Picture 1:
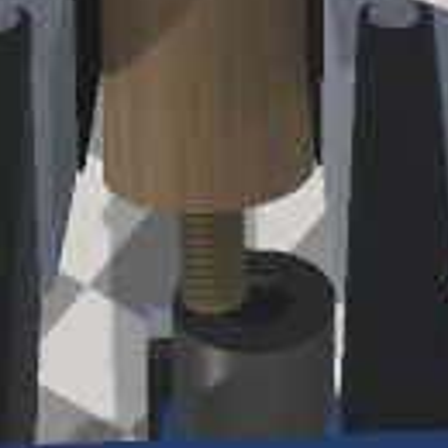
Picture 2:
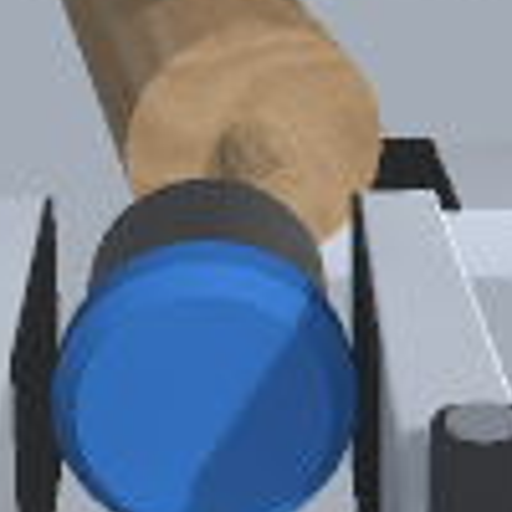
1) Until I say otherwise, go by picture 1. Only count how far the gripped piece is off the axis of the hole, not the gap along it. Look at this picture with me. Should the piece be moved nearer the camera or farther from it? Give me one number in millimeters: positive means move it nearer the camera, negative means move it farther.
-7.4 mm

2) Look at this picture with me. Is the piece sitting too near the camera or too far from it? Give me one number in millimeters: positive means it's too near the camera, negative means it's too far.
+7.4 mm

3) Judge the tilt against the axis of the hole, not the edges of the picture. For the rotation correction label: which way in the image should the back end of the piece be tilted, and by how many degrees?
Right, 2°

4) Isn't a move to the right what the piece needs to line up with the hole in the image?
Yes

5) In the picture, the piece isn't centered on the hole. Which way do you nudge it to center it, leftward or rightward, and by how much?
Rightward, 5.0 mm

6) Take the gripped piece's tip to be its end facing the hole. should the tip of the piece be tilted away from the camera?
yes

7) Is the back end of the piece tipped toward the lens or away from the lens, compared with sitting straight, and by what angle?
Away from the lens, 11°
